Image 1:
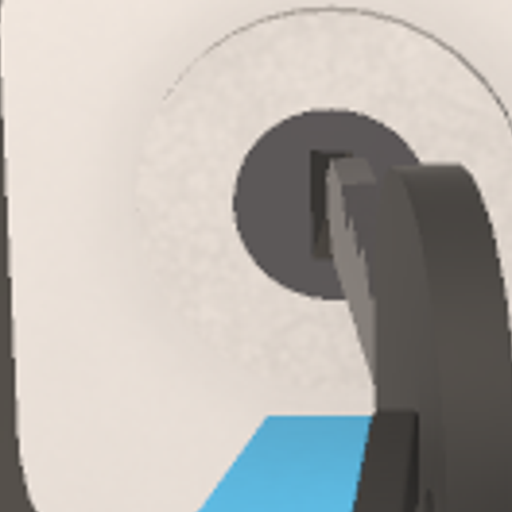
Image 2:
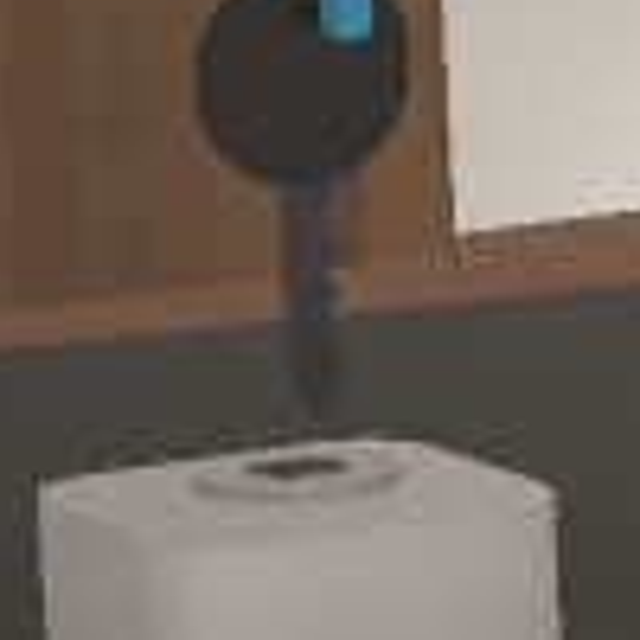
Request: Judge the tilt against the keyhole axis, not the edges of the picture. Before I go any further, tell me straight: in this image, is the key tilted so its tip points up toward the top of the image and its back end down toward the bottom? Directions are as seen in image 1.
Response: Yes
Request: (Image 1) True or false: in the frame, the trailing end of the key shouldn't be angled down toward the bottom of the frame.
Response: True
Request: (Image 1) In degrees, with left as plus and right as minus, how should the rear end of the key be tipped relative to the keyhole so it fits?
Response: +9.9°
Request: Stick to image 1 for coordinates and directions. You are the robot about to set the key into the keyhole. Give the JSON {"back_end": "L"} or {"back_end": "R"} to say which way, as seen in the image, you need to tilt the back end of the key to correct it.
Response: {"back_end": "L"}
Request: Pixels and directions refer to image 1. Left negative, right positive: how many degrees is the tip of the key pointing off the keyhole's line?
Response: -9.9°
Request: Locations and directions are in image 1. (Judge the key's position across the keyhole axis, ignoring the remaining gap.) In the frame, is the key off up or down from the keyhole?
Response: up
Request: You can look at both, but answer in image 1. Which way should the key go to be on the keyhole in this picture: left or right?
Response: left
